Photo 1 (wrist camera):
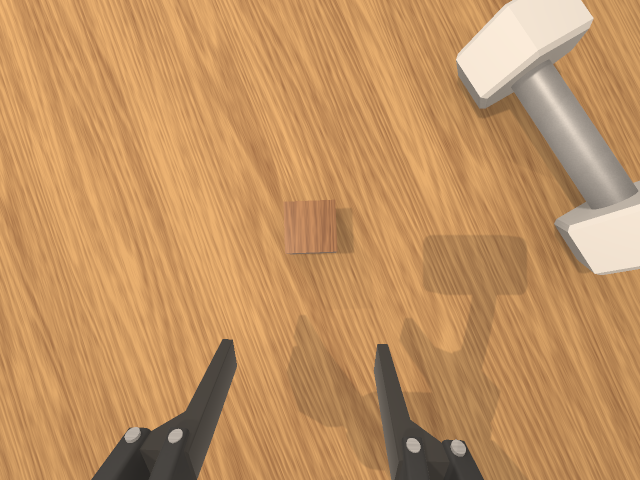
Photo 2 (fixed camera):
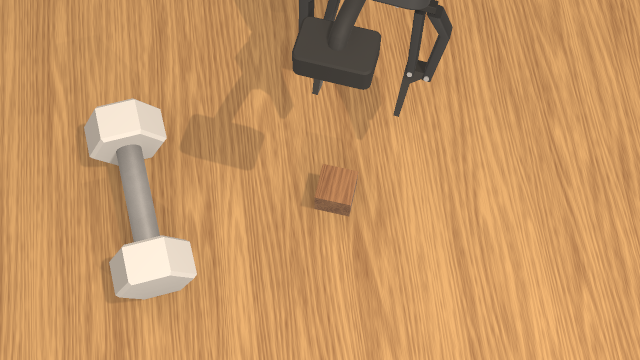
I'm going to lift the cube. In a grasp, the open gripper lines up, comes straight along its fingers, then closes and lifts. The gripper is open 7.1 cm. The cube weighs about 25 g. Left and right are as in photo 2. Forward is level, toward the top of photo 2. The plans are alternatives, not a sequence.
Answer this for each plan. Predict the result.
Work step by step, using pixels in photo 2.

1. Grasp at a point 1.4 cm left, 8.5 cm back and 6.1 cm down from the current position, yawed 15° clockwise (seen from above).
Open fingertips: (308, 189) and (373, 226)
Their height above the table: 1.4 cm
Way in: clear.
The fingers overlap it by 2.9 cm from their tips.
Width at the pads: 3.6 cm
Once gripped, the pads press on it head-on.
Weight: about 25 g
Center of mass: (336, 190)
The pads can hold that.
Answer: It's held firmly, and lifts cleanly.

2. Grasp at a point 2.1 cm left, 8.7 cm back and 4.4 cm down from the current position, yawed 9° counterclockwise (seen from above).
Open fingertips: (295, 200) and (371, 209)
Their height above the table: 3.1 cm
Way in: clear.
The fingers overlap it by 0.9 cm from their tips.
Width at the pads: 3.4 cm
Once gripped, the pads press on it head-on.
Weight: about 25 g
Center of mass: (336, 190)
The pads can hold that.
Answer: It's held firmly, and lifts cleanly.

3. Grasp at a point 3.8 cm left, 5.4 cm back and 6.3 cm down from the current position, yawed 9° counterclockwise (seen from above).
Open fingertips: (279, 174) and (352, 183)
Their height above the table: 1.2 cm
Way in: a finger hits the cube at (354, 170).
Answer: A finger hits the cube on the way in.

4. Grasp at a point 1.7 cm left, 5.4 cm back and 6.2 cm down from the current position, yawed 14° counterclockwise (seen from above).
Open fingertips: (300, 177) and (374, 179)
Their height above the table: 1.4 cm
Way in: clear.
The fingers overlap it by 2.1 cm from their tips.
Width at the pads: 3.5 cm
Once gripped, the pads press on it about 5° from head-on.
Weight: about 25 g
Center of mass: (336, 190)
The pads can hold that.
Answer: It's held firmly, and lifts cleanly.

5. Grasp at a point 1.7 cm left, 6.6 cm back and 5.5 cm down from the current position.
Open fingertips: (302, 177) and (374, 197)
Their height above the table: 2.0 cm
Way in: clear.
The fingers overlap it by 2.0 cm from their tips.
Width at the pads: 3.4 cm
Once gripped, the pads press on it head-on.
Weight: about 25 g
Center of mass: (336, 190)
The pads can hold that.
Answer: It's held firmly, and lifts cleanly.

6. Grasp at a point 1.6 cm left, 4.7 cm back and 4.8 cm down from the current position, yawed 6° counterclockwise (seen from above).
Open fingertips: (301, 160) and (375, 173)
Their height above the table: 2.7 cm
Way in: clear.
The fingers overlap it by 0.5 cm from their tips.
Width at the pads: 3.3 cm
Once gripped, the pads press on it head-on.
Weight: about 25 g
Center of mass: (336, 190)
The pads can hold that.
Answer: It's held firmly, and lifts cleanly.
